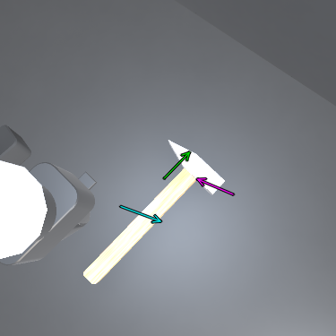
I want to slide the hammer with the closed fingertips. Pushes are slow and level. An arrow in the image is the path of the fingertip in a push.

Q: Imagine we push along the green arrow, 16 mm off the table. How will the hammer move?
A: It slides, and turns clockwise by about 30° (seen from above).
